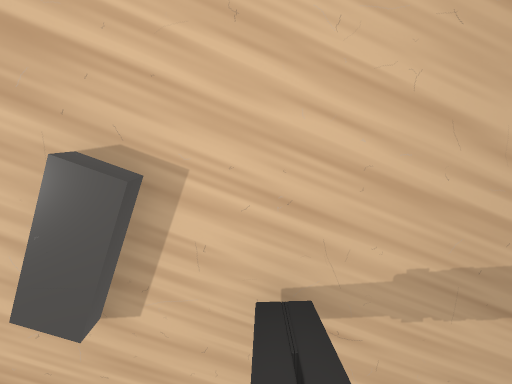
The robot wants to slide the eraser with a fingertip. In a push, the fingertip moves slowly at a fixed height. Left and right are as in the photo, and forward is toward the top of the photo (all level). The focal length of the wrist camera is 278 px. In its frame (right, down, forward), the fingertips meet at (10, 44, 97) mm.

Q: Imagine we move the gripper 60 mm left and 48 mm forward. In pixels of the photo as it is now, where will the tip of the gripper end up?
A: (93, 183)

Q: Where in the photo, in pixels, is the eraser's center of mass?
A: (77, 247)

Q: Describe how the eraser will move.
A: It slides, and turns counterclockwise by about 35° (seen from above).
